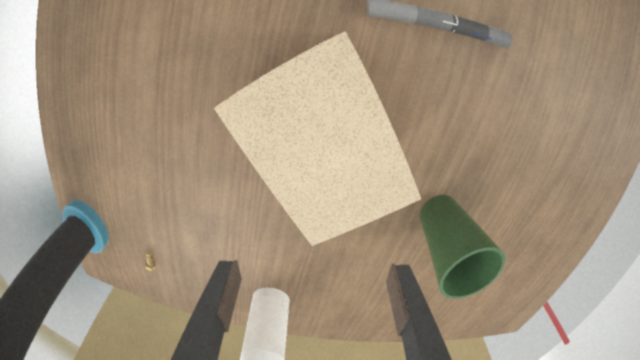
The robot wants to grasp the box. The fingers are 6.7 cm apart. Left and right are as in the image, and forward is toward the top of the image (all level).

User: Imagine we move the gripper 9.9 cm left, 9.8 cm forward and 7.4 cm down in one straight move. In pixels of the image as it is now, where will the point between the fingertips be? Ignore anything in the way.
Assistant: (155, 49)

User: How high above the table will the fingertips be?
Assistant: 8.5 cm

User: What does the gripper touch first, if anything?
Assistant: Nothing

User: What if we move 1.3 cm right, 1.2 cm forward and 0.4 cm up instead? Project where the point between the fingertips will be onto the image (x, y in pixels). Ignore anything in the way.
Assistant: (345, 260)

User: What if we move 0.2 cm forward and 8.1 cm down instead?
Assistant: (316, 180)
